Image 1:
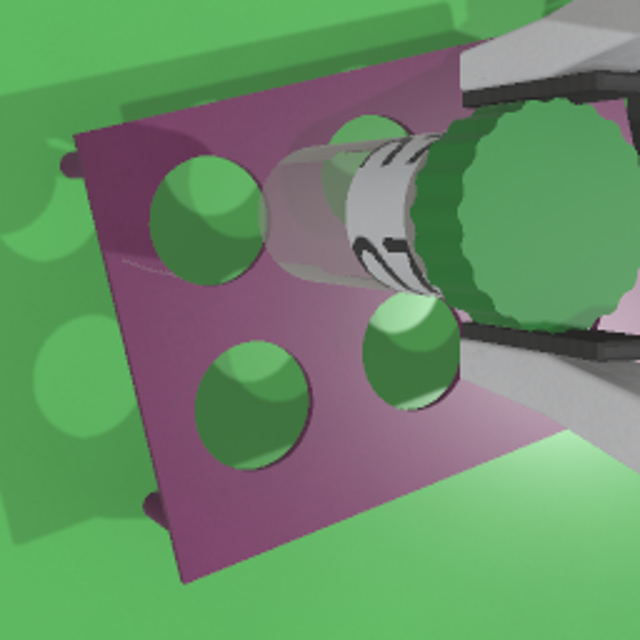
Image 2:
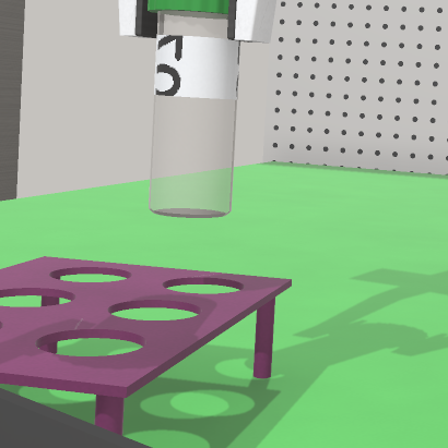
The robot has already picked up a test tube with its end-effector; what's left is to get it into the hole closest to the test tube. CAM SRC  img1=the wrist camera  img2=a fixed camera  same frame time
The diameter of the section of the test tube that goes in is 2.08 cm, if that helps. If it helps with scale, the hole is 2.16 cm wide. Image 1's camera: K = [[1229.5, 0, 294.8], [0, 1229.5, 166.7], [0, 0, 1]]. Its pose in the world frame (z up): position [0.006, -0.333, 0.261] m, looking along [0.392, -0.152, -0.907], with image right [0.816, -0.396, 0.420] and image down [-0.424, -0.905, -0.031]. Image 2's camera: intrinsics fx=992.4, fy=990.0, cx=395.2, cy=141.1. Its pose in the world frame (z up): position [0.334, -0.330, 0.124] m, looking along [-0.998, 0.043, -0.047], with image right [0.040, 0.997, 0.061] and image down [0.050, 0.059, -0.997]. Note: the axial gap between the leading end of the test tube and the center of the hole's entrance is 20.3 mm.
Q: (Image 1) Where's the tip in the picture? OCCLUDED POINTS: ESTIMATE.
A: [317, 213]
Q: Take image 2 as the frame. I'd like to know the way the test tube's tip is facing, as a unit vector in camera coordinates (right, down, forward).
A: [-0.06, 1.00, 0.05]
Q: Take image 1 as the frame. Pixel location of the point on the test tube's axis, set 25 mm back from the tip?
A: [398, 214]
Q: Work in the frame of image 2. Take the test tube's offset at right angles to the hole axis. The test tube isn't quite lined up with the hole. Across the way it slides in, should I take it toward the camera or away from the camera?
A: away
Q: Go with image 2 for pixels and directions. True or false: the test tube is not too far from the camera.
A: True
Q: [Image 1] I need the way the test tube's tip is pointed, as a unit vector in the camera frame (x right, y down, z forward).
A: [-0.42, 0.03, 0.91]
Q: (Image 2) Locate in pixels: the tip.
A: [190, 213]
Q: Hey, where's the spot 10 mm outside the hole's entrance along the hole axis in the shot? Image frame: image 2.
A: [205, 248]
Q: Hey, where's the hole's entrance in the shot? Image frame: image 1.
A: [211, 220]
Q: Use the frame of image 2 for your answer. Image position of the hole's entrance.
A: [203, 285]
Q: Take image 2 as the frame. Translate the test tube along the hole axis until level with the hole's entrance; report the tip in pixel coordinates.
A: [185, 291]
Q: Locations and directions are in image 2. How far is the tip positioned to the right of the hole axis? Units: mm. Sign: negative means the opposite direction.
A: -4.5
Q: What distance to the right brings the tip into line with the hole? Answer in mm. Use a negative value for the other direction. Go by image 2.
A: 4.5
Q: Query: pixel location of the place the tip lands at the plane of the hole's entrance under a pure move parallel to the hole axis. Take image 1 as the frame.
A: [265, 213]
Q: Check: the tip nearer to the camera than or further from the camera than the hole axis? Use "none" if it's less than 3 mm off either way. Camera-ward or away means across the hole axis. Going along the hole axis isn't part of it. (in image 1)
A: Further
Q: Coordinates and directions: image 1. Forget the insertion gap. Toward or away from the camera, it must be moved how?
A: Toward the camera
